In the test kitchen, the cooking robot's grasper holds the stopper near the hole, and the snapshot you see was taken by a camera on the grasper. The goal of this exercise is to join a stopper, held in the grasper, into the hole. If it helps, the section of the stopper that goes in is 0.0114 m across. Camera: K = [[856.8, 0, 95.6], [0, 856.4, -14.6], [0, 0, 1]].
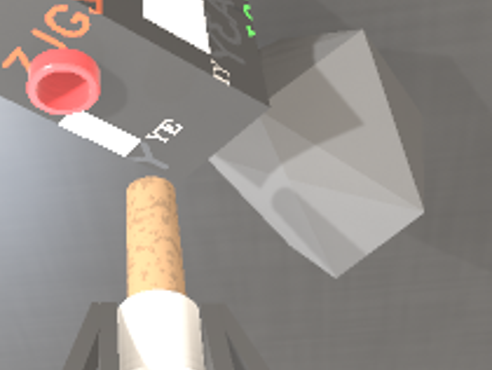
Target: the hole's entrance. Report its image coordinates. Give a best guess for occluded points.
(63, 91)
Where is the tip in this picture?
(150, 192)
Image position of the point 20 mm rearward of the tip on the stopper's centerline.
(155, 272)
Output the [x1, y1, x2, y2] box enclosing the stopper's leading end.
[126, 176, 174, 207]
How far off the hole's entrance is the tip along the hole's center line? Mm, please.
8.2 mm
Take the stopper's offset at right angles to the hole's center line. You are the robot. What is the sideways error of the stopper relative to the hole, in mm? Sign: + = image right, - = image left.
+18.7 mm
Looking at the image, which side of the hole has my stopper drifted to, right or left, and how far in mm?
Right, 18.7 mm
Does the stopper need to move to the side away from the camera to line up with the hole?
No
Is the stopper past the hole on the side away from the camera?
Yes
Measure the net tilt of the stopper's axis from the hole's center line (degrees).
0.1
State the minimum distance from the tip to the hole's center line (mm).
29.9
